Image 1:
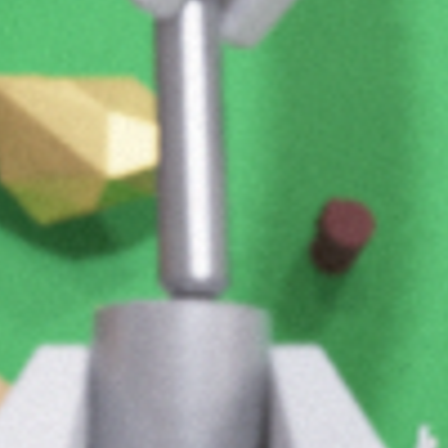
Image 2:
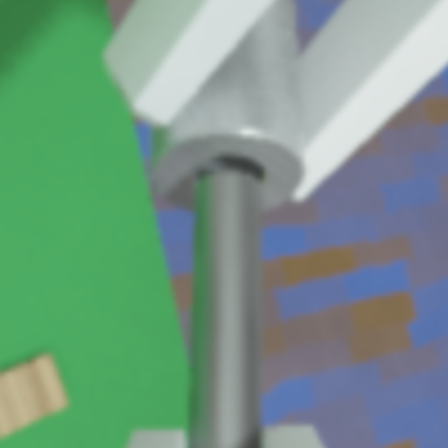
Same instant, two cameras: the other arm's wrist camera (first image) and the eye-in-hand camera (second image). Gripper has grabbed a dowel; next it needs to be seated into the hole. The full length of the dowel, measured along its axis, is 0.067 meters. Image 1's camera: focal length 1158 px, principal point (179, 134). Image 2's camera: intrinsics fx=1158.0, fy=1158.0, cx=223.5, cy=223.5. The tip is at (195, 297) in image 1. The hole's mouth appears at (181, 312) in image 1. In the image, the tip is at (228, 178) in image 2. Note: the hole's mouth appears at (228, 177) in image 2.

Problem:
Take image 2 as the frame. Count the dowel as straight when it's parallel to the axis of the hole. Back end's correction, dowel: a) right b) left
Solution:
a
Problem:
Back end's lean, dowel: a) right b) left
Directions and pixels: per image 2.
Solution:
b
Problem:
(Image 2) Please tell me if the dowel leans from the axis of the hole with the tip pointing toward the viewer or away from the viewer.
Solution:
toward
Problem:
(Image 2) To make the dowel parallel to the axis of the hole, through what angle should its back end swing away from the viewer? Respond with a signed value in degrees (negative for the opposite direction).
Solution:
-6
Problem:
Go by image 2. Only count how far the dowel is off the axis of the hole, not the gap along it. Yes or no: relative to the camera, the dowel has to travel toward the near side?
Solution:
No
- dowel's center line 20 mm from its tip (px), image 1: (190, 147)
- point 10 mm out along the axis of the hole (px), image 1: (183, 234)
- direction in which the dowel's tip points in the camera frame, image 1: [0.03, 0.93, -0.37]
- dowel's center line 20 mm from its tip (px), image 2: (226, 309)
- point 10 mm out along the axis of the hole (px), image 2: (229, 236)
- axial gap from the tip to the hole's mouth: 2 mm
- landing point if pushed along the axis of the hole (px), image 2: (228, 168)
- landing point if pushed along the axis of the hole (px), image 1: (195, 310)
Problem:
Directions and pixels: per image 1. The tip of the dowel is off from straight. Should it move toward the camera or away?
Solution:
away
